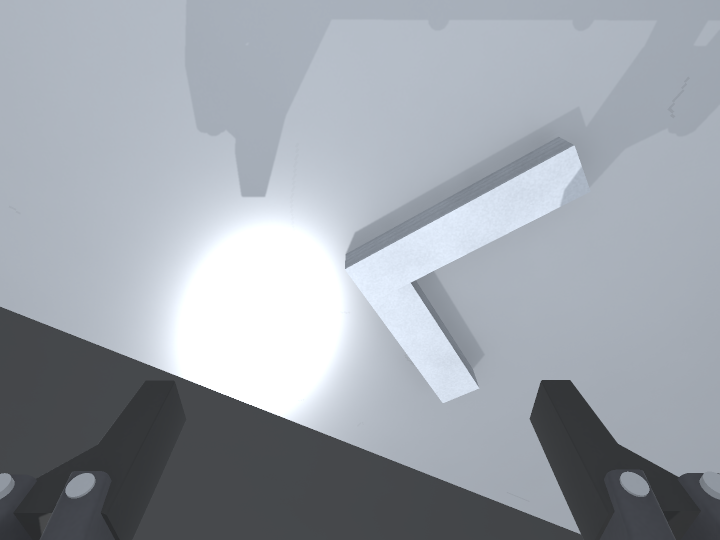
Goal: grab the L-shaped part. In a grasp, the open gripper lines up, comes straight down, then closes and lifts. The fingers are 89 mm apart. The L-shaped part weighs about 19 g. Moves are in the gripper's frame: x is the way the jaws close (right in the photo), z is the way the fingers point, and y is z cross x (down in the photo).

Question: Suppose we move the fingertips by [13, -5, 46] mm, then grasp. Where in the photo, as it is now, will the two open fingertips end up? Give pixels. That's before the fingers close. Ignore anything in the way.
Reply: [264, 287] and [526, 287]

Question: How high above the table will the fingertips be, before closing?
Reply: 7 mm

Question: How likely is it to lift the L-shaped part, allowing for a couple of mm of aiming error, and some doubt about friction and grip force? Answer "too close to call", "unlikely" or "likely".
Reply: too close to call

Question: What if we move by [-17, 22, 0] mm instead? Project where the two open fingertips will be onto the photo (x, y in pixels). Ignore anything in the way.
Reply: [136, 456] and [458, 455]

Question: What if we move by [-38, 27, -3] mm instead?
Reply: [59, 479] and [382, 478]

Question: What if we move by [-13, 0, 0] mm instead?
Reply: [130, 401] and [484, 400]

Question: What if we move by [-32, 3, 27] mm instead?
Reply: [112, 341] and [398, 341]

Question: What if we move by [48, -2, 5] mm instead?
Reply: [373, 381] and [716, 380]

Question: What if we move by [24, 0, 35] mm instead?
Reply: [296, 316] and [569, 316]
